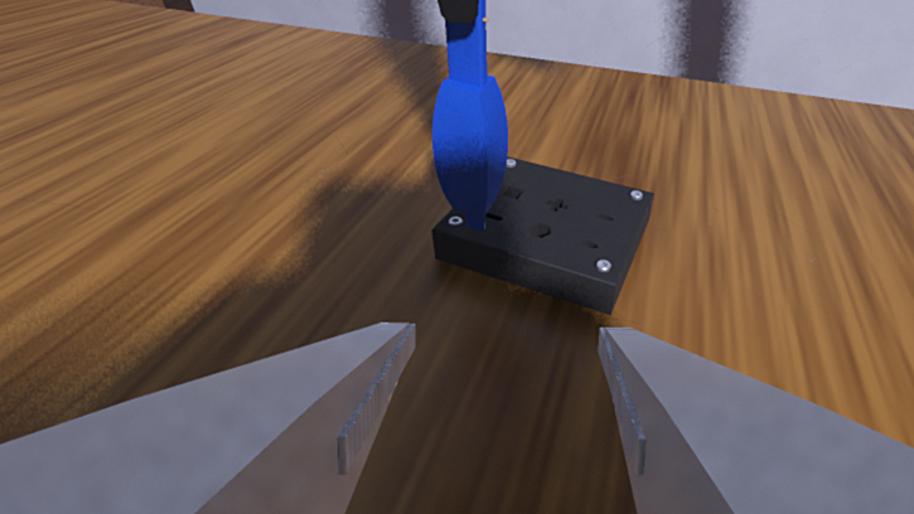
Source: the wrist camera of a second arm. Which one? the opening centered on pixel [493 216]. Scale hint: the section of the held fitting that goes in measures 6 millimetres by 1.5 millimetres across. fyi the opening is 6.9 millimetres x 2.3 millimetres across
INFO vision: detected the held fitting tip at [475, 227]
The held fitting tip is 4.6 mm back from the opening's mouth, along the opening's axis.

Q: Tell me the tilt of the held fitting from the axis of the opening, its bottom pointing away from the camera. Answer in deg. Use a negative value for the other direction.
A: +8
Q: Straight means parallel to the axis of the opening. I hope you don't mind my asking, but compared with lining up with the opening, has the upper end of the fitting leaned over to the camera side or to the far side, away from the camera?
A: Camera side
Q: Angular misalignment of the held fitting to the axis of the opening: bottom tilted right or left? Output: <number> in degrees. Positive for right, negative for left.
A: -1
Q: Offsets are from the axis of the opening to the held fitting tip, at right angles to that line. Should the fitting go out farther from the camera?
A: Yes
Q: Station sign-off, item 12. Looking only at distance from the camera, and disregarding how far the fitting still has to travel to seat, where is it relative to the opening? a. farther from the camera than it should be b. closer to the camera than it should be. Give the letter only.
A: b
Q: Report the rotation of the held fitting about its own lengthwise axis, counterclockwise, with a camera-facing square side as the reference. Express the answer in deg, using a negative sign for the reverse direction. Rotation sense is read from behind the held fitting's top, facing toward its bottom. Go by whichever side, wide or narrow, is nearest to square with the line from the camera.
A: -27
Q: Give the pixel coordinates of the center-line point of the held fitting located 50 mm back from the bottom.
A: [468, 77]
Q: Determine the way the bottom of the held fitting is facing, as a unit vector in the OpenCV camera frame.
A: [-0.09, 0.70, 0.71]
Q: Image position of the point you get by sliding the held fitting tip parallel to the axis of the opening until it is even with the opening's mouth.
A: [476, 239]
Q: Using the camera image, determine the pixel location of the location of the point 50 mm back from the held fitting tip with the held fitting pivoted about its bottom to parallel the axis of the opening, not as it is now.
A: [465, 64]
